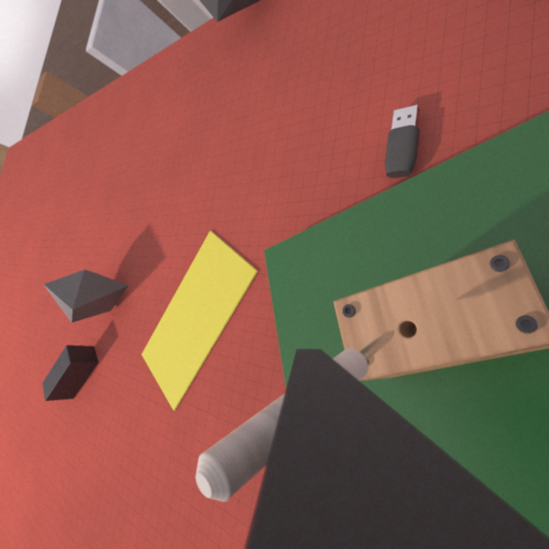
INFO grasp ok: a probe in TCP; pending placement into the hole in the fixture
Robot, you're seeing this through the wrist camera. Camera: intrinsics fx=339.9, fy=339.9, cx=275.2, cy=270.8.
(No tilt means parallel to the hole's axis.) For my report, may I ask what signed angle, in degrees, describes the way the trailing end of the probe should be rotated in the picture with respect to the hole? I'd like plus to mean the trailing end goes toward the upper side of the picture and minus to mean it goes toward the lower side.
+24°

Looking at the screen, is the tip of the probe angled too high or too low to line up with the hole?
Too high

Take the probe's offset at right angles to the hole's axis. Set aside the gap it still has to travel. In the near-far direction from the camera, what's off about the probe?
It's too far from the camera.

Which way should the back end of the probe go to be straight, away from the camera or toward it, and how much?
Toward the camera, 2 degrees.

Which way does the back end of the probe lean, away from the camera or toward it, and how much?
Away from the camera, 2 degrees.

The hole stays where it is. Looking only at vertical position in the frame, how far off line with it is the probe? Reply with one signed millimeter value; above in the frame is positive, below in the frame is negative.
-2 mm

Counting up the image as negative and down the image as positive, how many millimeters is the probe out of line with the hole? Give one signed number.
+2 mm

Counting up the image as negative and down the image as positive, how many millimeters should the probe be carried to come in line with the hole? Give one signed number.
-2 mm
